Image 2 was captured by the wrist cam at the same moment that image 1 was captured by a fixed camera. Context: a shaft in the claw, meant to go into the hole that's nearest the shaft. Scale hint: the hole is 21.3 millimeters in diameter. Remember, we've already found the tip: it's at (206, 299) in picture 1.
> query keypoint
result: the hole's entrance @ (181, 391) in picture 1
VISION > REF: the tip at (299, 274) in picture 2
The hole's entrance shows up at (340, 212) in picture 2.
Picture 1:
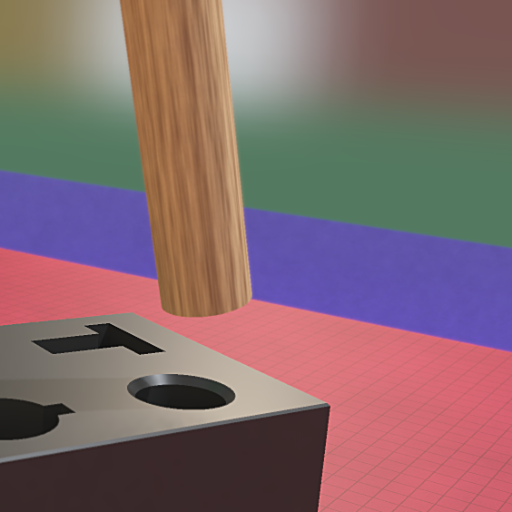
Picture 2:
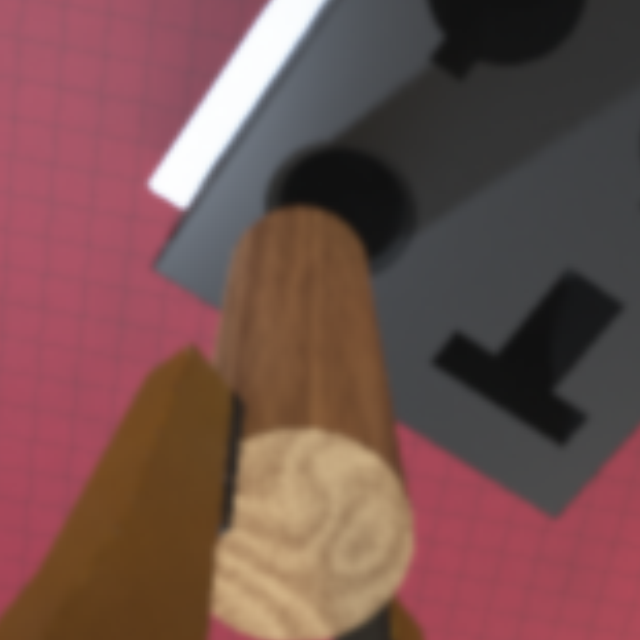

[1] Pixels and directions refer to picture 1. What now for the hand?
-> Swing the shaft's tail end 11° right and 7° to the far side, pivoting on its tip. Shift the shaft 4 mm left. Then guide it straight in.
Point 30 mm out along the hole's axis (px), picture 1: (191, 265)
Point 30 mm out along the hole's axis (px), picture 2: (317, 288)
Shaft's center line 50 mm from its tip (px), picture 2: (298, 376)
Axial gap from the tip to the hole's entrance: 22 mm
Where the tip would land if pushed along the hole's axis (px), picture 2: (317, 218)
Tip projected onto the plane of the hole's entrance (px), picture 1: (198, 392)
